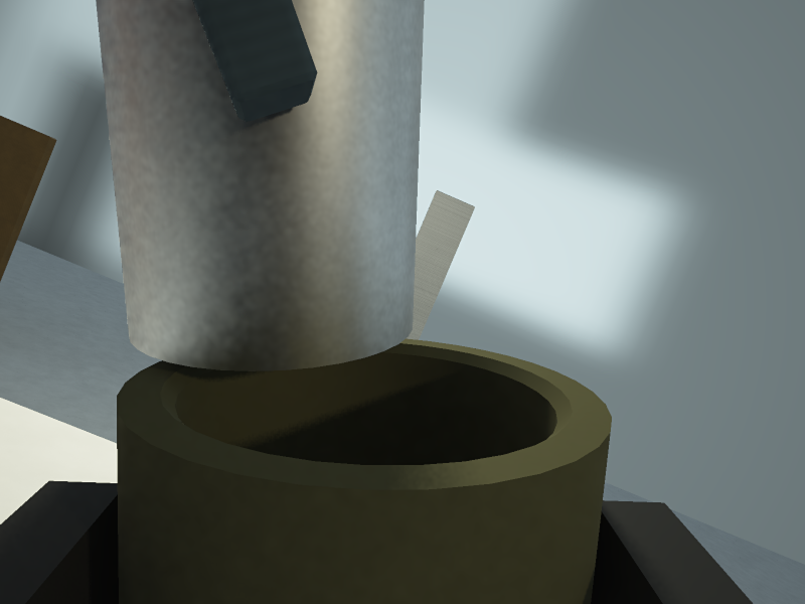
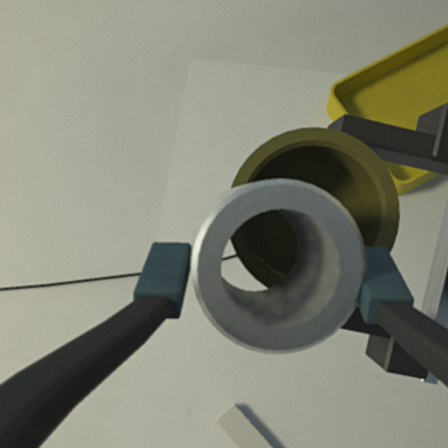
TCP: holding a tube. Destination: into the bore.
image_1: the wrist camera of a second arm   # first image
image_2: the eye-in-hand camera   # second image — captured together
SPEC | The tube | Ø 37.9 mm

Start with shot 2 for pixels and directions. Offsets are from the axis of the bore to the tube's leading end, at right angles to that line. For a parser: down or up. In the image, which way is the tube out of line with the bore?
down
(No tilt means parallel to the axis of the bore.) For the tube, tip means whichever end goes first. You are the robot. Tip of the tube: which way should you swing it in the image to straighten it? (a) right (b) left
a
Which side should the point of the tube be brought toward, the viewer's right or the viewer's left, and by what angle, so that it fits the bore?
The viewer's right, 6°
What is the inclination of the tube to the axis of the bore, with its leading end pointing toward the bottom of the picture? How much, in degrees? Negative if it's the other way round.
-3
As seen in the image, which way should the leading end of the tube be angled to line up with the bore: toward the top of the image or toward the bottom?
bottom
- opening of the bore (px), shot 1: (371, 381)
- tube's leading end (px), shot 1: (278, 321)
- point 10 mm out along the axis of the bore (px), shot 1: (375, 295)
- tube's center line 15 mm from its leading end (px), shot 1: (275, 214)
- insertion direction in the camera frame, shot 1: [-0.06, 0.99, 0.13]
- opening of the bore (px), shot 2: (313, 214)
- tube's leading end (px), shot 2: (254, 248)
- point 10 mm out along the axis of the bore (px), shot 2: (317, 213)
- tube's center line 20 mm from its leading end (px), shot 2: (264, 255)
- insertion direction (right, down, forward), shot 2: [0.01, -0.05, 1.00]
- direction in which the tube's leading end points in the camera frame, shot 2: [-0.10, -0.11, 0.99]
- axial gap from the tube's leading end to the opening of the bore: 4 mm
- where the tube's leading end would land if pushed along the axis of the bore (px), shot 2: (254, 248)
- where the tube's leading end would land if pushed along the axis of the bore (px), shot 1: (277, 347)
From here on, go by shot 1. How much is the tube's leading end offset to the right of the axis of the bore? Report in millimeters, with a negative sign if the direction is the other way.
-12
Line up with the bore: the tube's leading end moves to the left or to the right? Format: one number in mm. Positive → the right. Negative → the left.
12
